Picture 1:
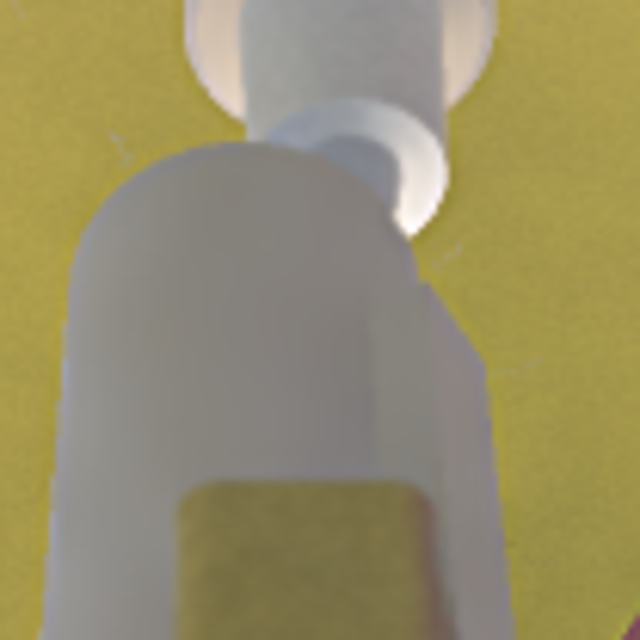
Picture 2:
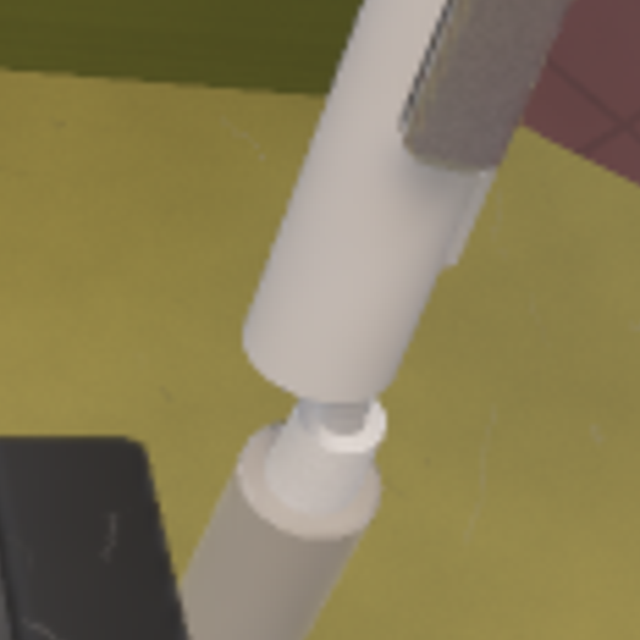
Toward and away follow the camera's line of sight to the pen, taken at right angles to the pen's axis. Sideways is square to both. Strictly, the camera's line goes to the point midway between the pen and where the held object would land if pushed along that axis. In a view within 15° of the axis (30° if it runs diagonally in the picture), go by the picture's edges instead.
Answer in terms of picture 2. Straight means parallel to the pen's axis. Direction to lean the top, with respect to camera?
Toward the camera.

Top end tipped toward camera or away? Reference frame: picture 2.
away

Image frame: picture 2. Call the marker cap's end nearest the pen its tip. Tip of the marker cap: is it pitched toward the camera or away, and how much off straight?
Toward, 10°

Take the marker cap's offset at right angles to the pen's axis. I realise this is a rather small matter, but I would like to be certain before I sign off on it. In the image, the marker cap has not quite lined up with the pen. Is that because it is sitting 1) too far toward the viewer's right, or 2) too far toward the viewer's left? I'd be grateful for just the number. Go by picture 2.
2

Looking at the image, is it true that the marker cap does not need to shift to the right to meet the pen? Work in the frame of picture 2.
No

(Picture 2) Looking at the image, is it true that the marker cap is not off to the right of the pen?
Yes
